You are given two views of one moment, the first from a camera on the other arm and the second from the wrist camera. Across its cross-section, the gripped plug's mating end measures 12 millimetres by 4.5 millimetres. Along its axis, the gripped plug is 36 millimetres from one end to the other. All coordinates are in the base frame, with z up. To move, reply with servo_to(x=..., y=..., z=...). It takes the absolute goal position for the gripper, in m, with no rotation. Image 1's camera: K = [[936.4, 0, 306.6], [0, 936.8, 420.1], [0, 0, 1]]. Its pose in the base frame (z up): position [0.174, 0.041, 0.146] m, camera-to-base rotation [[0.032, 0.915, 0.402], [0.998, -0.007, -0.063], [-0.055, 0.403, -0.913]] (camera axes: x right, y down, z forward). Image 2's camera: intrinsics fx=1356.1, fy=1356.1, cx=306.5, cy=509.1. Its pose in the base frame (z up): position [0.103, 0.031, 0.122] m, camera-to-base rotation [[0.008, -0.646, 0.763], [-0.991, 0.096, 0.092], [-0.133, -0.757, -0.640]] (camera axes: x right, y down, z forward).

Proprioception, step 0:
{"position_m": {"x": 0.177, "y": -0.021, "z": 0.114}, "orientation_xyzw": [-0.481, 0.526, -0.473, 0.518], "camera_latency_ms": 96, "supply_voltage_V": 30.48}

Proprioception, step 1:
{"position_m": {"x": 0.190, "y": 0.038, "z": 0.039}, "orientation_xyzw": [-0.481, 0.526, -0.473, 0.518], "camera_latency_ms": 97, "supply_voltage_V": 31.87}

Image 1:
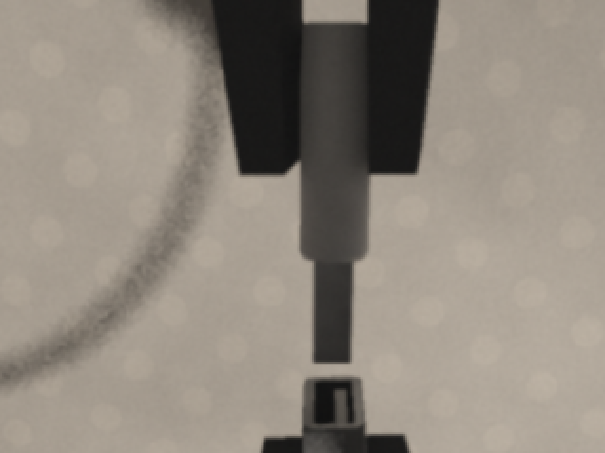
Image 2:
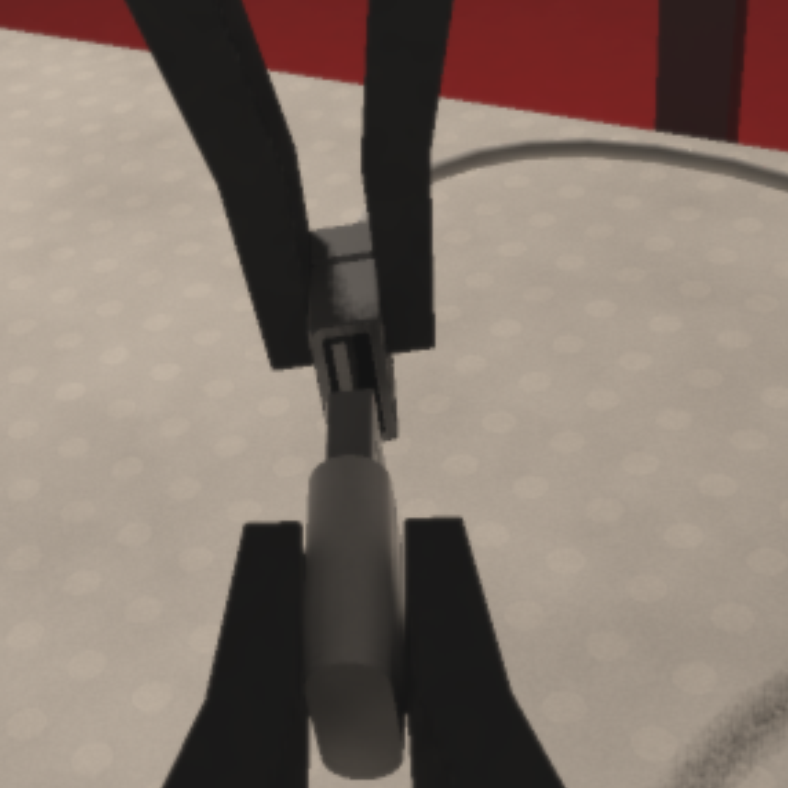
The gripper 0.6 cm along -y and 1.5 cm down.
servo_to(x=0.190, y=0.032, z=0.024)
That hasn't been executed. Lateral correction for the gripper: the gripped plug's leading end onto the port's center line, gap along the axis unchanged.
servo_to(x=0.190, y=0.038, z=0.041)
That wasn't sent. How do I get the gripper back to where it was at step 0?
servo_to(x=0.177, y=-0.021, z=0.114)
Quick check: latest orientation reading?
[-0.481, 0.526, -0.473, 0.518]
